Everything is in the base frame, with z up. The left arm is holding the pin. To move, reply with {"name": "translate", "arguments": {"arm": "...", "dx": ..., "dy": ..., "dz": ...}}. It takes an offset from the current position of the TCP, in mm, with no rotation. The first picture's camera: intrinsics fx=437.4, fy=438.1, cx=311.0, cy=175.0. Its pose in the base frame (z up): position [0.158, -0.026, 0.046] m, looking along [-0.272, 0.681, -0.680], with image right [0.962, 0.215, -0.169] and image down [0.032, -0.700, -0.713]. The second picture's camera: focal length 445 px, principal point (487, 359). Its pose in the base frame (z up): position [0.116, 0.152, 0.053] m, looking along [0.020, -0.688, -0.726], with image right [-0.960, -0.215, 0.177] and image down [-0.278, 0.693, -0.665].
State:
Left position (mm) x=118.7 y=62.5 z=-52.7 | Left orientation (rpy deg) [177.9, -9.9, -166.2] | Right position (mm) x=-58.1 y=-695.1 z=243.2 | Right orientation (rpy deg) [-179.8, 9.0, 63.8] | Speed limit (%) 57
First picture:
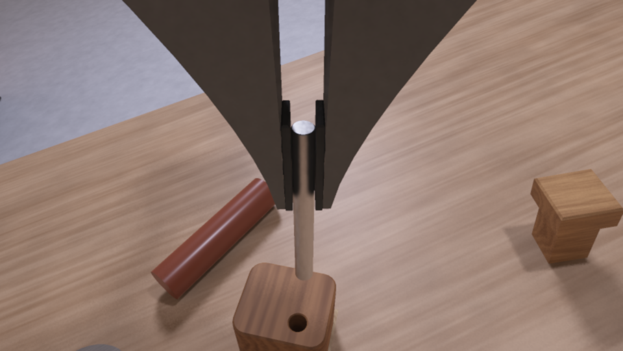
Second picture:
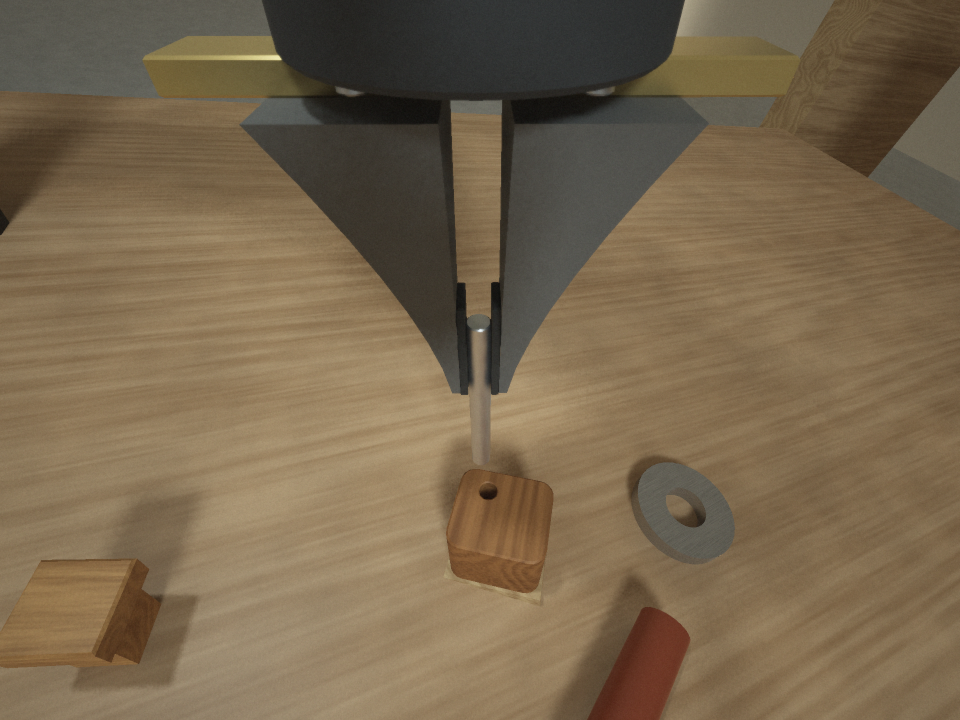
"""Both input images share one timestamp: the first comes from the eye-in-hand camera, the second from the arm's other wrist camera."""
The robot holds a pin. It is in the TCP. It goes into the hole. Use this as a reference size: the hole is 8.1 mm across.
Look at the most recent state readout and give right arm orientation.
[-179.8, 9.0, 63.8]

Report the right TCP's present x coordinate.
-58.1 mm

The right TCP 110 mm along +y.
{"name": "translate", "arguments": {"arm": "right", "dx": 0.0, "dy": 110.0, "dz": 0.0}}

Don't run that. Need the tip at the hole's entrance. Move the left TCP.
{"name": "translate", "arguments": {"arm": "left", "dx": -7.8, "dy": -4.7, "dz": -32.4}}
